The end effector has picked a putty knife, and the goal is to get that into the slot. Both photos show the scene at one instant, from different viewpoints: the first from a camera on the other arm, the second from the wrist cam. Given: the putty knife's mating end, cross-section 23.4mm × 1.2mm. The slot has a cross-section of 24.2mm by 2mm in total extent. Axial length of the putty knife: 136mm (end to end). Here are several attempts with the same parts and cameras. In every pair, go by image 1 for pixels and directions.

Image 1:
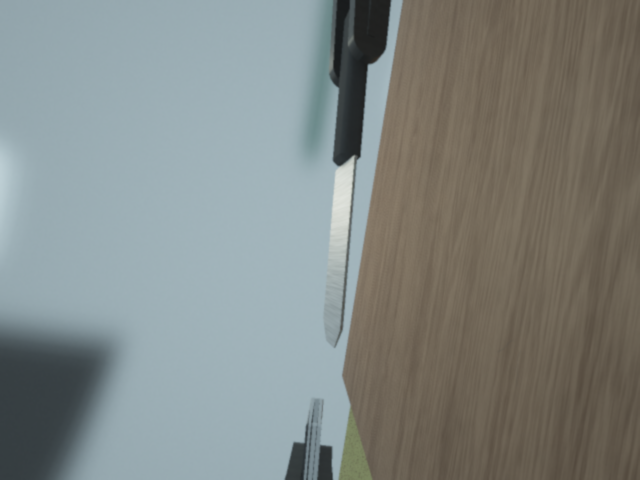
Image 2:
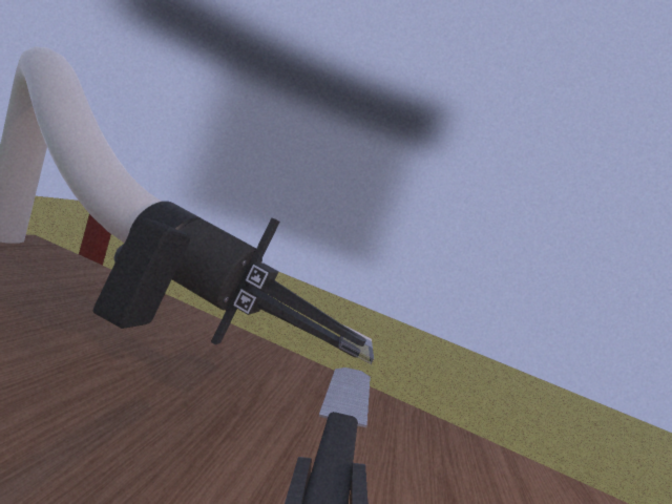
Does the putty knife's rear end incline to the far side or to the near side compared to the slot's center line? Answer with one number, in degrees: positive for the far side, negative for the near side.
-4

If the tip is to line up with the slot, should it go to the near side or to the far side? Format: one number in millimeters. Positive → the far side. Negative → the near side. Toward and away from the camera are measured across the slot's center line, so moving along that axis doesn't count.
0.3
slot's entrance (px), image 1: [315, 409]
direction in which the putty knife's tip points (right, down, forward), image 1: [-0.09, 0.99, -0.06]

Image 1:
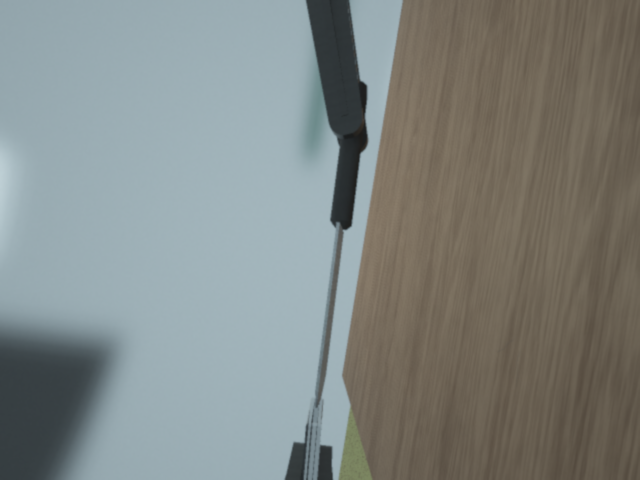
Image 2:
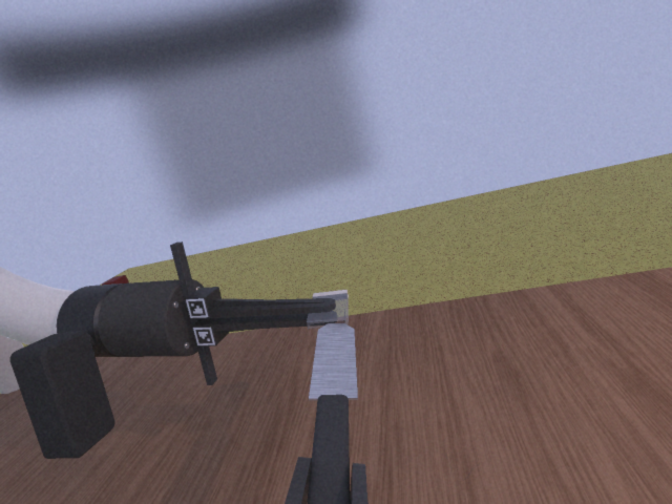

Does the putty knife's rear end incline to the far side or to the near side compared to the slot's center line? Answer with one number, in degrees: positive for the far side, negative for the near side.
0

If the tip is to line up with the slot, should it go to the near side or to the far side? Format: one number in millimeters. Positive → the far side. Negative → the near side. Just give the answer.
-6.1
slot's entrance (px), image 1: [315, 409]
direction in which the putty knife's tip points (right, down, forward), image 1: [-0.13, 0.98, -0.13]

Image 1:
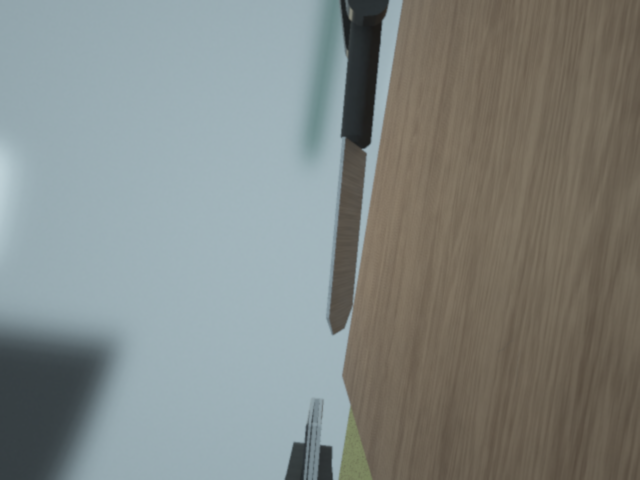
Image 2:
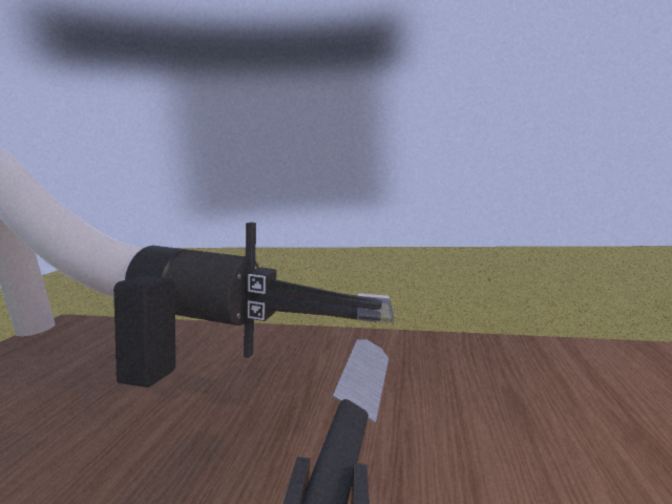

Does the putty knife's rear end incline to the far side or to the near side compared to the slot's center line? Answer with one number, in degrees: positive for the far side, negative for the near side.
-10

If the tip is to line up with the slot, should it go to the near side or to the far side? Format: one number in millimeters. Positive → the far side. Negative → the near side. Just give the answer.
1.5
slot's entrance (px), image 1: [315, 409]
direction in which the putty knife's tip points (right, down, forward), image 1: [-0.09, 1.00, 0.04]

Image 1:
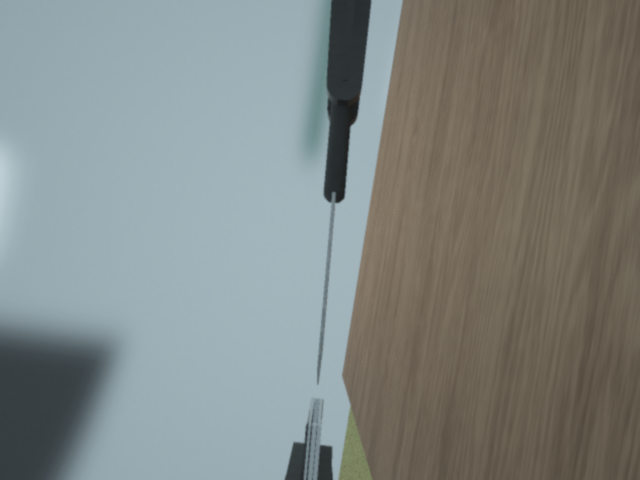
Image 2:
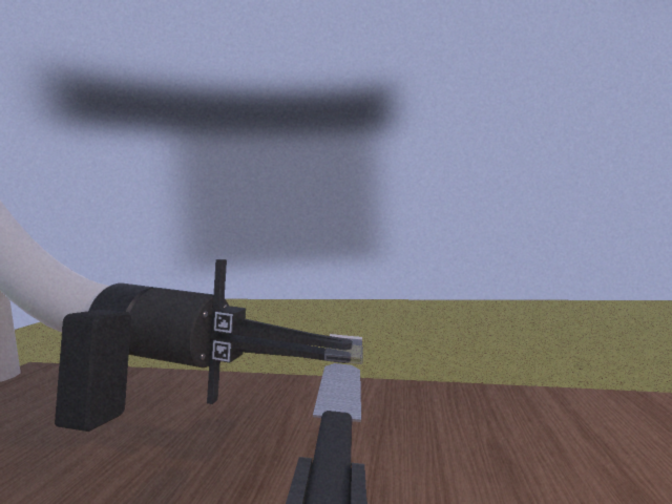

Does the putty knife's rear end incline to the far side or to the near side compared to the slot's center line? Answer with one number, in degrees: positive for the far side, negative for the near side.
0

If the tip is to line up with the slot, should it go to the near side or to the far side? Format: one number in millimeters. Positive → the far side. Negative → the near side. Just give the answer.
0.0
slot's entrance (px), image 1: [315, 409]
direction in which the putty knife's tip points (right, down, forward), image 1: [-0.09, 0.99, -0.13]
